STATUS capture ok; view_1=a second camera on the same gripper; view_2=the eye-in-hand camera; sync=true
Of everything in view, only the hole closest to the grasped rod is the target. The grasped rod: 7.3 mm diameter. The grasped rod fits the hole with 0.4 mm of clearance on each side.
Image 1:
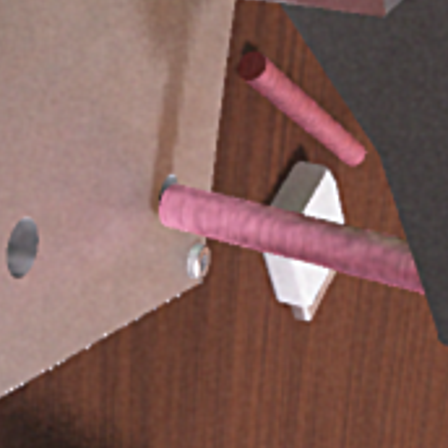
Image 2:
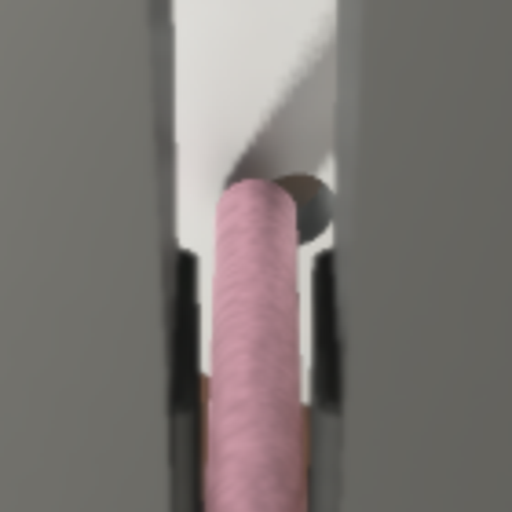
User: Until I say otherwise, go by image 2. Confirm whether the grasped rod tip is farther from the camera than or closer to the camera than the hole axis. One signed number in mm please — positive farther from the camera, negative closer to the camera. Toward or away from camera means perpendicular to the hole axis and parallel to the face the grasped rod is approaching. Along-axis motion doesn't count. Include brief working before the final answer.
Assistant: Image 2: leading end at [255, 216], hole at [293, 211]
Image 1: leading end at [172, 205], hole at [168, 197]
Let g be the gap along the axis, d the offset away from image 2's camera, and s the offset to the right in image 2
s ≈ -3.3 mm
In image 2 it looks -0.8 mm out along the axis: 0.6 g + 0.8 d + 0.01 s = -0.8
In image 1 it looks 0.9 mm out along the axis: 0.92 g + 0.34 d + 0.21 s = 0.9
Solving: g = 2.9 mm, d = -3.1 mm
Final answer: -3.1

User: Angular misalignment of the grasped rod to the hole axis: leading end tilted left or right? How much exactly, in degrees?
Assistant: right, 9°

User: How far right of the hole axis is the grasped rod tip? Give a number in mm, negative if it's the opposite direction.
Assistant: -3.3

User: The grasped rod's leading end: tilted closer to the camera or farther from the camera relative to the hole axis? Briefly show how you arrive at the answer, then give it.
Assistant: Leading end at [255, 216]
30 mm back along its center line: [255, 405]
If it were straight, that would be at [330, 432]
The difference has a component of 44.0 px closer to the camera
At about 9.5 px/mm, that's 44.0 / 9.5 = 4.6 mm
Its back end leans asin(4.6 / 30) = 9° that way, so its leading end points farther from the camera
Final answer: farther
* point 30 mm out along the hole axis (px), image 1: [334, 227]
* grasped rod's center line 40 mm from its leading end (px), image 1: [385, 258]
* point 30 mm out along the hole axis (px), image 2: [370, 422]
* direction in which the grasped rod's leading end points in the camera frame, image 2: [0.00, -0.63, 0.77]
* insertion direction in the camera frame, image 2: [-0.20, -0.70, 0.69]
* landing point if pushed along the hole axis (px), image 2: [249, 197]
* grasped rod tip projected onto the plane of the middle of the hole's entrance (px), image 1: [157, 202]

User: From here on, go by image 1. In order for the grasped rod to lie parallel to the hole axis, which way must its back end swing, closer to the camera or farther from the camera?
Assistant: farther
